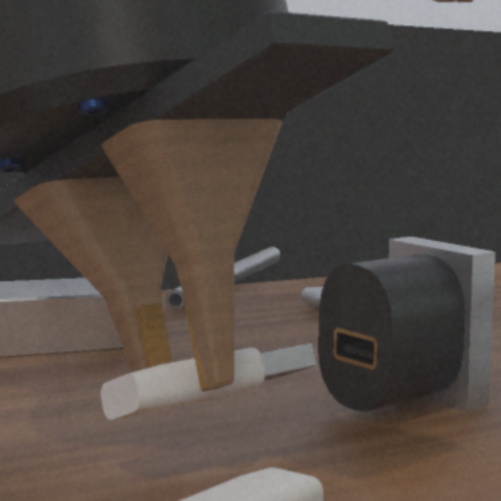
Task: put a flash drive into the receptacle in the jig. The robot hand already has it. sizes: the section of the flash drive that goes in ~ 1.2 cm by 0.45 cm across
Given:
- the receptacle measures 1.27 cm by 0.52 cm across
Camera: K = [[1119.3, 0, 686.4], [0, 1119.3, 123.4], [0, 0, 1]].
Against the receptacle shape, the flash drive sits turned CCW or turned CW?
CCW
